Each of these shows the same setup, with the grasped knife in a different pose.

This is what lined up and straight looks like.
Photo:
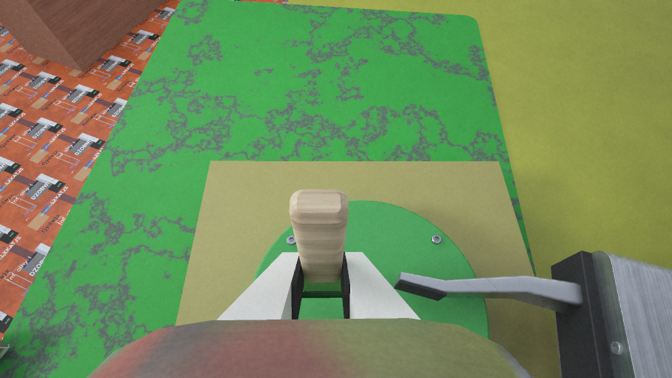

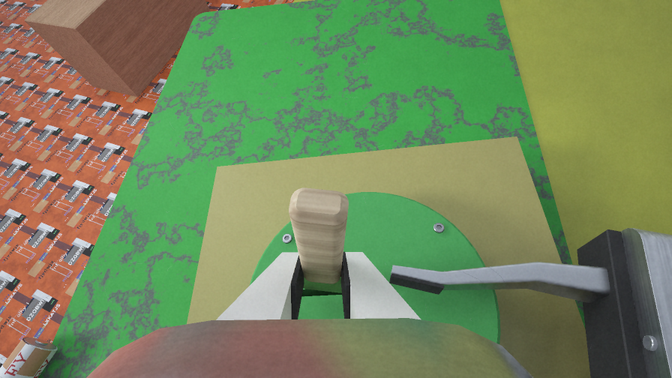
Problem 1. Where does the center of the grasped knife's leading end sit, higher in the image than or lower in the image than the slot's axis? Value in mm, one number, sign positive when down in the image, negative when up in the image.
0

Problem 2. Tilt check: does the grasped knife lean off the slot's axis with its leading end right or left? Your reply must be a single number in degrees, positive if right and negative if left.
-9.9

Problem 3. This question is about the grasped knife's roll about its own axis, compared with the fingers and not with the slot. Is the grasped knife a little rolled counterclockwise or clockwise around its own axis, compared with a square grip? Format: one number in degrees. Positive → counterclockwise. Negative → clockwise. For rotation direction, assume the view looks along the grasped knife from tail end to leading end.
-6.8

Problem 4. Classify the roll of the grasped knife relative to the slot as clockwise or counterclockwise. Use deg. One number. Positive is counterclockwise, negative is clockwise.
-6.8

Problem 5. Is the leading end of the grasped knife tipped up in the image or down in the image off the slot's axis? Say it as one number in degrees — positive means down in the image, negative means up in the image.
0.7
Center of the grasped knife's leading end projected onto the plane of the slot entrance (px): (324, 291)

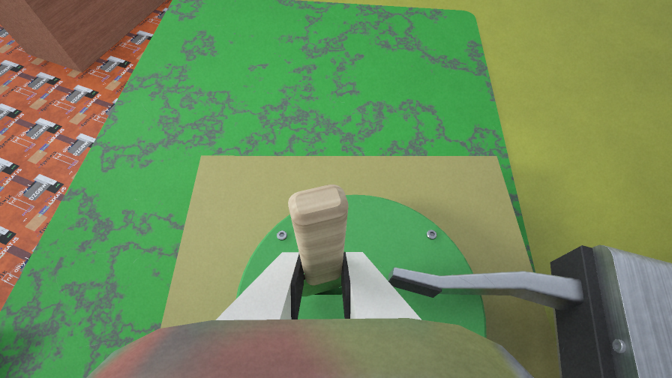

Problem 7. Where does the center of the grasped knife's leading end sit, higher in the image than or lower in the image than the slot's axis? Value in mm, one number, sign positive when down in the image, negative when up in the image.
0

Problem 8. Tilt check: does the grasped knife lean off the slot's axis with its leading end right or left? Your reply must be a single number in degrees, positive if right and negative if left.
0.1

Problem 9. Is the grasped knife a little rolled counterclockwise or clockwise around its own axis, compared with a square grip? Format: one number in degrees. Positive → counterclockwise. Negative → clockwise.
14.9

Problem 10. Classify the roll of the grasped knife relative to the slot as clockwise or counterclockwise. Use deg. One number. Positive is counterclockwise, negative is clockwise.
14.9

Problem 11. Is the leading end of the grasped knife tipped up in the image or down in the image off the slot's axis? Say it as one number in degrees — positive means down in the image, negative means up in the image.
0.3
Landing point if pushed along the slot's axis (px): (323, 291)

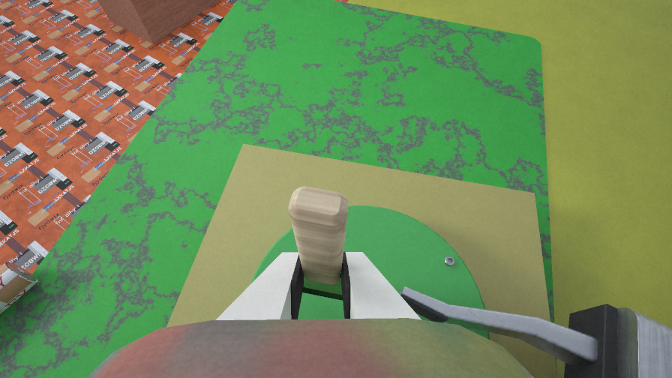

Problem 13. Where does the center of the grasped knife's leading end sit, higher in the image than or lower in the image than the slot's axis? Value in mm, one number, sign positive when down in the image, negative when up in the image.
0

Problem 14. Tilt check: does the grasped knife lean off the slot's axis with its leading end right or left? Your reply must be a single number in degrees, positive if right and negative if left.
0.0

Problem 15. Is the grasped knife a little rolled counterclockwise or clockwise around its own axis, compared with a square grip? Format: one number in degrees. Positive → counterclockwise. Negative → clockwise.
-11.6

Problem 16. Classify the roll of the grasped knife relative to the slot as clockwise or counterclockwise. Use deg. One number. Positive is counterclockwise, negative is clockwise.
0.0

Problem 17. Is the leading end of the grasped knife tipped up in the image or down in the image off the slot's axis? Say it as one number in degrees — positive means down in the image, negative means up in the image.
0.1
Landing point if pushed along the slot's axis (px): (323, 294)

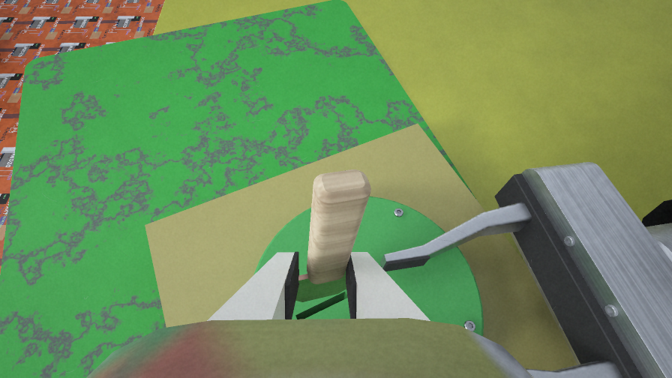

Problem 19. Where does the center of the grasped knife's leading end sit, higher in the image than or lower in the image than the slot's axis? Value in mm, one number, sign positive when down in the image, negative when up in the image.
-2

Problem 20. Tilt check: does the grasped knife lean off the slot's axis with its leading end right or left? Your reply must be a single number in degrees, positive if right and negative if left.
-4.8

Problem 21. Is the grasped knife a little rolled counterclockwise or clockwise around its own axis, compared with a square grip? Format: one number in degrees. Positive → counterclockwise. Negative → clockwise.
14.3

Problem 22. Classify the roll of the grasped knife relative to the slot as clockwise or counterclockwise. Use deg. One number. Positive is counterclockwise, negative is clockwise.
-10.6

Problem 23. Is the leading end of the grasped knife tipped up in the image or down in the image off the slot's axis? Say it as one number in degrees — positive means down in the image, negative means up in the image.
6.3
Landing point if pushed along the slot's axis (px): (320, 302)

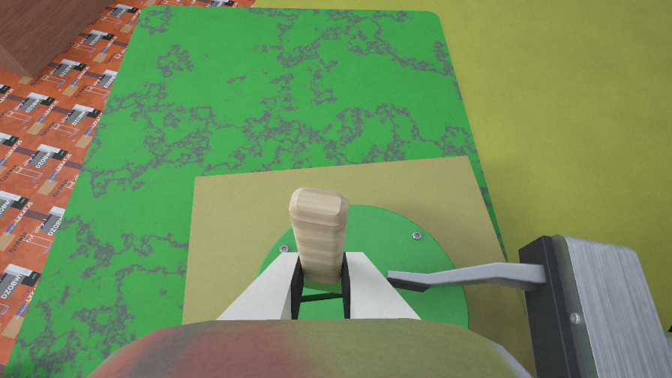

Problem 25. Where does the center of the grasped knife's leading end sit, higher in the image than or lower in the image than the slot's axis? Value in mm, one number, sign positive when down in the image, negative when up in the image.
1

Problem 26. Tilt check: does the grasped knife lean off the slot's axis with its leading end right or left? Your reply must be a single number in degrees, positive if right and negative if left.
1.2

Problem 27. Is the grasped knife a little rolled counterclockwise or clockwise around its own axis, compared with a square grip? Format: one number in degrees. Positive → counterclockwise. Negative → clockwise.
-10.0

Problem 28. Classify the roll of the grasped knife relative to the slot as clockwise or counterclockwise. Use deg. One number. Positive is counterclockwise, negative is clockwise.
-16.1

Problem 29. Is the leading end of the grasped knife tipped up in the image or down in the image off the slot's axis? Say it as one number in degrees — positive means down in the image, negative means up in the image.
1.8
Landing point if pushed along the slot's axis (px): (323, 299)
